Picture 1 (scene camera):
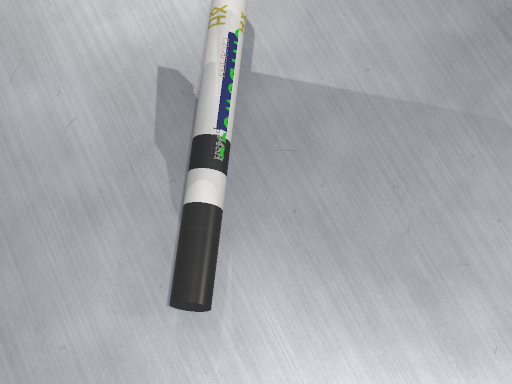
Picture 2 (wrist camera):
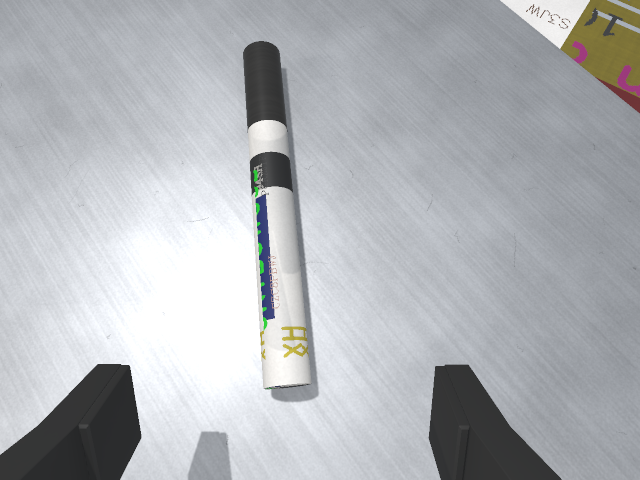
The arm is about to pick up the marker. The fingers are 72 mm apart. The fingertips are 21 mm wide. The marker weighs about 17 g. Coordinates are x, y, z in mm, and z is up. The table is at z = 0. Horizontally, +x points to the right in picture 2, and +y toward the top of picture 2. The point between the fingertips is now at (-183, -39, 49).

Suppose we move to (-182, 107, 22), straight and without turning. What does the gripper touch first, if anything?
Nothing

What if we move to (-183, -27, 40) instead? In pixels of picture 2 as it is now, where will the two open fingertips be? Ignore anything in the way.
(154, 357) and (420, 357)
